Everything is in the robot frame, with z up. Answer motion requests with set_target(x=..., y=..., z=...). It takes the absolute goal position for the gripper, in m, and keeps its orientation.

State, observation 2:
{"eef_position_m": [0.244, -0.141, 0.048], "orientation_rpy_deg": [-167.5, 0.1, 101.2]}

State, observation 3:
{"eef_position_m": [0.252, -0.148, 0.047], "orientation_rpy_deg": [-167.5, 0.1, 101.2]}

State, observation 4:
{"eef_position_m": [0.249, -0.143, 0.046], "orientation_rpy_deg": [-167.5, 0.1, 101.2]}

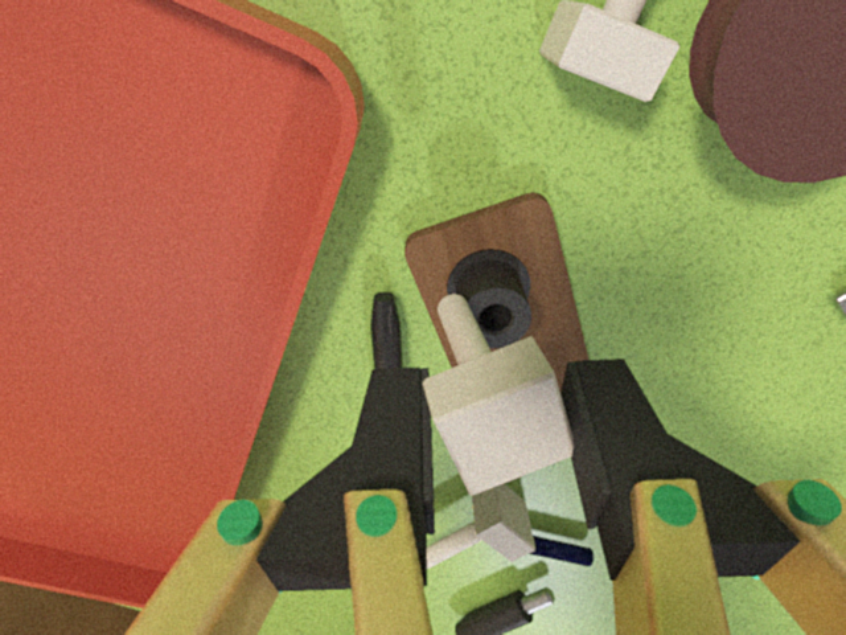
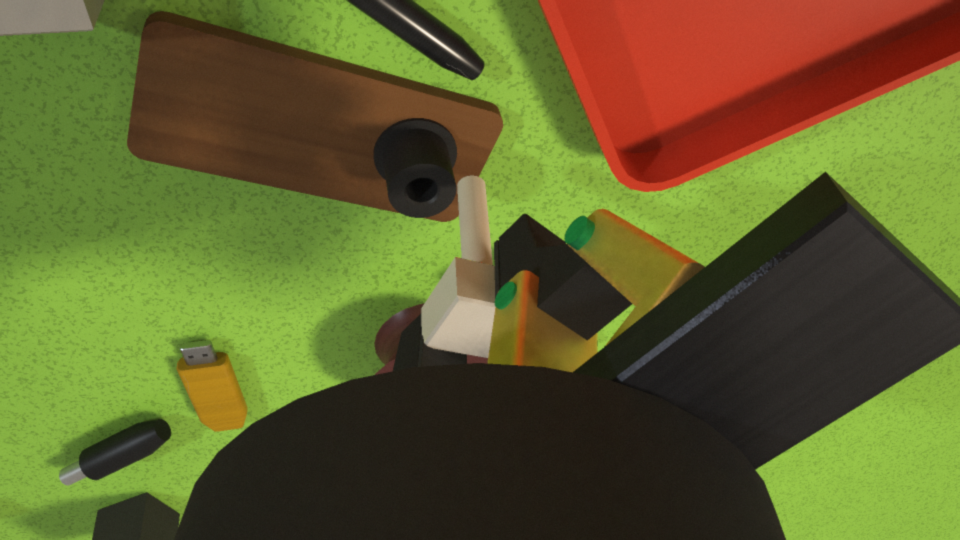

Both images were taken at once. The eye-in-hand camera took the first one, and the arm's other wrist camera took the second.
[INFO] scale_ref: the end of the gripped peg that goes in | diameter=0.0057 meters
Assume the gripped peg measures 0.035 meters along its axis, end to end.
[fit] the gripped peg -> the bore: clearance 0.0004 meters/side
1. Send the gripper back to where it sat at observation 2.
set_target(x=0.244, y=-0.141, z=0.048)
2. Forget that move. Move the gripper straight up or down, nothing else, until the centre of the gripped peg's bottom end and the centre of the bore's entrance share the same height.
set_target(x=0.249, y=-0.143, z=0.042)
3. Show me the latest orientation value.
[-167.5, 0.1, 101.2]
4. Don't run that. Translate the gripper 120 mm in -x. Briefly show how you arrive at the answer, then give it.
Now at [0.249, -0.143, 0.046]
Move by [-0.120, 0.000, 0.000]
x: 0.249 - 0.120 = 0.129
y: -0.143 + 0.000 = -0.143
z: 0.046 + 0.000 = 0.046
Final answer: set_target(x=0.129, y=-0.143, z=0.046)
